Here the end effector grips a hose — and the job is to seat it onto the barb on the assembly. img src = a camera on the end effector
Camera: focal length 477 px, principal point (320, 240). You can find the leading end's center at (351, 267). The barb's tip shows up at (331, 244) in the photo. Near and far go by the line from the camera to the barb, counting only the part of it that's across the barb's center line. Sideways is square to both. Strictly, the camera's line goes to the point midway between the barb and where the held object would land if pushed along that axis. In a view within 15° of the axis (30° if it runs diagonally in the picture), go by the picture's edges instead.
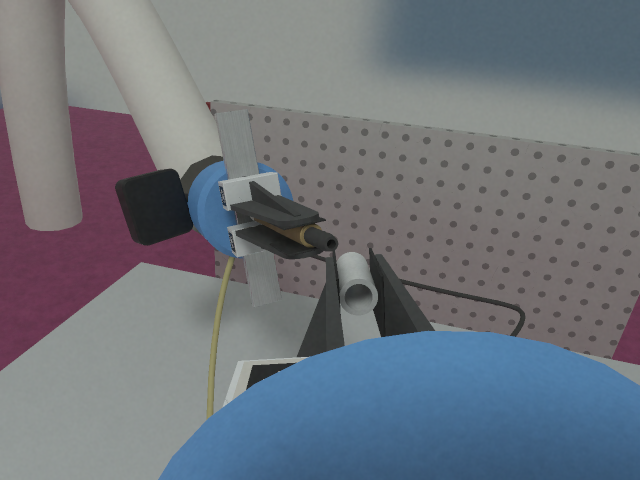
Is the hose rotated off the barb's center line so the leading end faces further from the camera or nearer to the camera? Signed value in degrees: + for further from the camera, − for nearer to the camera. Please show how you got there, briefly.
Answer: Leading end at (351, 267)
30 mm back along its center line: (358, 296)
If it were straight, that would be at (394, 288)
The difference has a component of 25.5 px nearer to the camera
At about 2.88 px/mm, that's 25.5 / 2.88 = 8.9 mm
Its tail end leans asin(8.9 / 30) = 17° that way, so its leading end points further from the camera
So: +17
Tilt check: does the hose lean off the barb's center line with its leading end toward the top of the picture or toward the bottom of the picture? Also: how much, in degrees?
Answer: up, 13°
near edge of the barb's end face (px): (325, 241)
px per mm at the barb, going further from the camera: 2.2
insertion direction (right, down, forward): [-0.37, -0.16, 0.92]
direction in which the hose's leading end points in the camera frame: [0.00, -0.24, 0.97]
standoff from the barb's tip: 24.8 mm
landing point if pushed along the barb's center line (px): (325, 254)
